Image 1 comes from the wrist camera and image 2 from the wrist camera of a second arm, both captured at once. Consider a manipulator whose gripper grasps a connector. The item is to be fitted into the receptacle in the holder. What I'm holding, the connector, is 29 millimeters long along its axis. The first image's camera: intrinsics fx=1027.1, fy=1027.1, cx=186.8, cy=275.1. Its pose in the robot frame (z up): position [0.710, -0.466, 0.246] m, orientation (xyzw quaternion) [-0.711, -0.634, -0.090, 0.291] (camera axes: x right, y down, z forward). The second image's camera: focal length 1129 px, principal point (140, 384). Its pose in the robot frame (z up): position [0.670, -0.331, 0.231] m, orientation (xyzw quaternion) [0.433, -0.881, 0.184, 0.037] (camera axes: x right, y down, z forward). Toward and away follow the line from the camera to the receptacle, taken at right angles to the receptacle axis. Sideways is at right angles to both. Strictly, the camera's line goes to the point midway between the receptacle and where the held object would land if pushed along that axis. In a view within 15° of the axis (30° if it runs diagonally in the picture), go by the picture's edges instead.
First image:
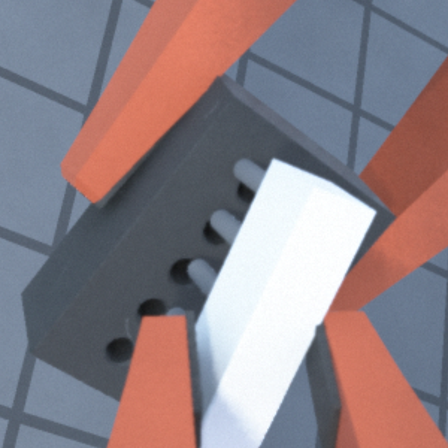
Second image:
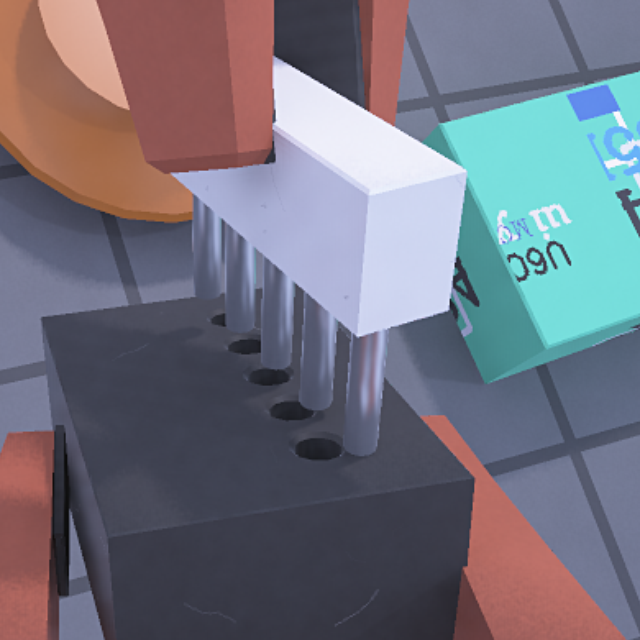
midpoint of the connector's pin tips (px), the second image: (275, 361)
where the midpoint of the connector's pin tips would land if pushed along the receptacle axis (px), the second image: (276, 382)
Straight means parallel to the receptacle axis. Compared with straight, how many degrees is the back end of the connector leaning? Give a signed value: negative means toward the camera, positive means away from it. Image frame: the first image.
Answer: -3.4°
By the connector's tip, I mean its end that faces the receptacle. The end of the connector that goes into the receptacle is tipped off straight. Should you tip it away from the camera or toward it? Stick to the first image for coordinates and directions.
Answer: toward
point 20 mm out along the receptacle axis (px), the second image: (267, 194)
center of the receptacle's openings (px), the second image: (268, 373)
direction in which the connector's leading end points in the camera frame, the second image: [0.04, 0.82, 0.57]
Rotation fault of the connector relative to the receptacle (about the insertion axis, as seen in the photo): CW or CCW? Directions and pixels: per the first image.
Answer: CCW
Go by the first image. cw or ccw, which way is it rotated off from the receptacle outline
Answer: ccw
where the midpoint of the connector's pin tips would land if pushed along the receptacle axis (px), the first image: (194, 261)
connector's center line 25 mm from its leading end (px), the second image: (283, 135)
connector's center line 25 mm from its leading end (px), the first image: (260, 339)
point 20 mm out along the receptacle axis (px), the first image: (217, 342)
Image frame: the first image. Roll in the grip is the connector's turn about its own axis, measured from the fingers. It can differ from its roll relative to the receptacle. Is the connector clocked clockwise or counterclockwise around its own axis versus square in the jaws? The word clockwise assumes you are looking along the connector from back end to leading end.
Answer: clockwise
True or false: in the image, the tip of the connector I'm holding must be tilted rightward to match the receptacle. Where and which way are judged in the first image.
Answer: True
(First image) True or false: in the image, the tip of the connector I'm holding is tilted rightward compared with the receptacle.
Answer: False
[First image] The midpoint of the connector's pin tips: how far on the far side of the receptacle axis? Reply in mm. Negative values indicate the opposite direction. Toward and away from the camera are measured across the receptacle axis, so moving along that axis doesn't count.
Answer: -1.2
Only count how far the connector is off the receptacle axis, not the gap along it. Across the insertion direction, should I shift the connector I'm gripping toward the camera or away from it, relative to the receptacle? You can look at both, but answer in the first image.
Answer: I should shift it away from the camera.
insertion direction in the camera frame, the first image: [-0.21, -0.46, 0.86]
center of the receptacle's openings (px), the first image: (185, 273)
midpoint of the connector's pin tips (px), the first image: (198, 269)
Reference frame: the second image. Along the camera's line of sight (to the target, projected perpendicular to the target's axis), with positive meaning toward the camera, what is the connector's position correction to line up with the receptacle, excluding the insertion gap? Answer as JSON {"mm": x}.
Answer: {"mm": -2.1}
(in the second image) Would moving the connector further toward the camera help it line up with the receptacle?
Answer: No
